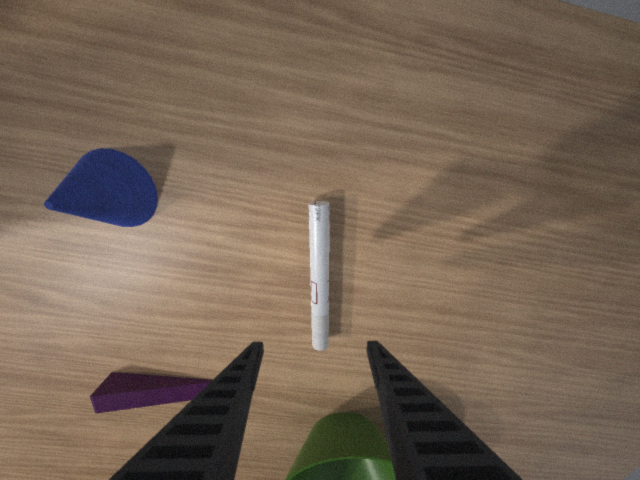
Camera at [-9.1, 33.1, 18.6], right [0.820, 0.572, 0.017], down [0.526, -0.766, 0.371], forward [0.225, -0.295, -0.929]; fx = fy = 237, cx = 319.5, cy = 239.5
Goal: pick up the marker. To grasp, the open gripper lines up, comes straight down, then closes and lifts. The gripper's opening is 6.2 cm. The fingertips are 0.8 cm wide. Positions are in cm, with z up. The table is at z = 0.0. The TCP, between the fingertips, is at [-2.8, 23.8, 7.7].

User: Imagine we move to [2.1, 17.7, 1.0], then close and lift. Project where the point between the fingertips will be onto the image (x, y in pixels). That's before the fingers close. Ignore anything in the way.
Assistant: [320, 353]

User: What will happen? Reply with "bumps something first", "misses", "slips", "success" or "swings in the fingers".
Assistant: misses

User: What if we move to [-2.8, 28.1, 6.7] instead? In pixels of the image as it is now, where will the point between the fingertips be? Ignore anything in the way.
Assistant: [356, 287]

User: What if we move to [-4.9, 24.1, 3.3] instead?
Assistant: [294, 285]

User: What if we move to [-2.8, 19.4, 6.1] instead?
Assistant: [280, 368]

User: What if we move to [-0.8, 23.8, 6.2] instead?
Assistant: [340, 341]

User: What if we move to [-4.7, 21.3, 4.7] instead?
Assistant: [274, 324]

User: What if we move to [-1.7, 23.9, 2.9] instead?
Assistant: [327, 303]

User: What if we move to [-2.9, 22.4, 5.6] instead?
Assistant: [302, 334]
